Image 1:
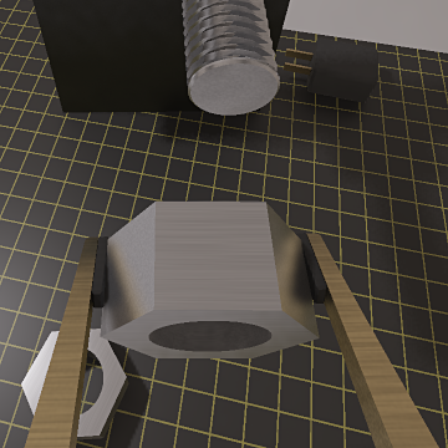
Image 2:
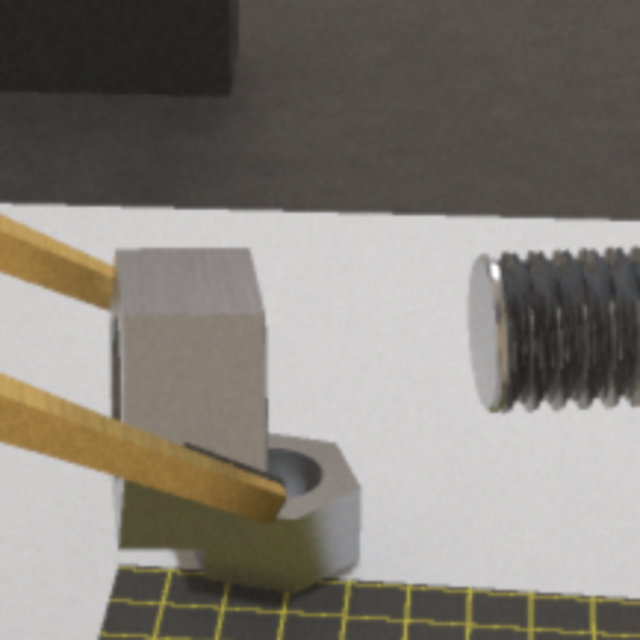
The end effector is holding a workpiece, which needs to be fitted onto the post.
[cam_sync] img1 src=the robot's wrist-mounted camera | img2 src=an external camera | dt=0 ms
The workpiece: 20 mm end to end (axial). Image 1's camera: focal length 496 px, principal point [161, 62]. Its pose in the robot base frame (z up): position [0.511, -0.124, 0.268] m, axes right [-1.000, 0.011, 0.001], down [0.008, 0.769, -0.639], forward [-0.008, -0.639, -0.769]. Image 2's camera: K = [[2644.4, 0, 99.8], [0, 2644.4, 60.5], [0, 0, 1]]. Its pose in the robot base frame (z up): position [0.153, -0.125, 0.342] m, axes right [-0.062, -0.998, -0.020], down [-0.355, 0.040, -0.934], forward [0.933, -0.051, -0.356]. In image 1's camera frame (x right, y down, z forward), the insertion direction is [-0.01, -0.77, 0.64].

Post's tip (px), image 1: [233, 91]
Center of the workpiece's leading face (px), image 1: [204, 238]
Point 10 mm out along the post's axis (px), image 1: [238, 125]
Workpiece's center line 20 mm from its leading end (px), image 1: [209, 335]
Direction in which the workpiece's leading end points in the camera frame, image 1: [0.00, -0.75, 0.66]
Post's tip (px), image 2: [482, 333]
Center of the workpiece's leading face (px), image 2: [253, 396]
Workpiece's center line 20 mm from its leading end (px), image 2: [119, 398]
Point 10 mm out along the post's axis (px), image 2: [413, 336]
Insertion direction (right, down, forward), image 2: [1.00, -0.04, 0.05]
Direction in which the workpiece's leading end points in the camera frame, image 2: [1.00, 0.00, 0.05]
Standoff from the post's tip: 32.2 mm
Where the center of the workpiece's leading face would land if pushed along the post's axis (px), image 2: [468, 386]
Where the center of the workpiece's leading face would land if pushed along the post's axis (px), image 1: [196, 120]

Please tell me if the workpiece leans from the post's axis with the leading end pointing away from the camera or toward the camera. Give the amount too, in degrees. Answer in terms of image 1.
Away, 2°

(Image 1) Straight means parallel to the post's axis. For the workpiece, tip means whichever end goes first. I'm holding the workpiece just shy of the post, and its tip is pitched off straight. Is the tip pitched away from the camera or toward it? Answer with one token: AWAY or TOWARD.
AWAY

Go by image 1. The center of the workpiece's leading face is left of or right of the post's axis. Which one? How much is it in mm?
Left, 10.3 mm

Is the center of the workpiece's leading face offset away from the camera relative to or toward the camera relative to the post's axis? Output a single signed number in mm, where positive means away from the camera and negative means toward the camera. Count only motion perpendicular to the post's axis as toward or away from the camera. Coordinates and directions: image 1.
11.9

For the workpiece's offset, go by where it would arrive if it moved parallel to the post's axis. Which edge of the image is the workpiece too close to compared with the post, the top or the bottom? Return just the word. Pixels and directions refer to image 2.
bottom

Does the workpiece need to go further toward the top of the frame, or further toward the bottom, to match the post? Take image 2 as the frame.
Further toward the top
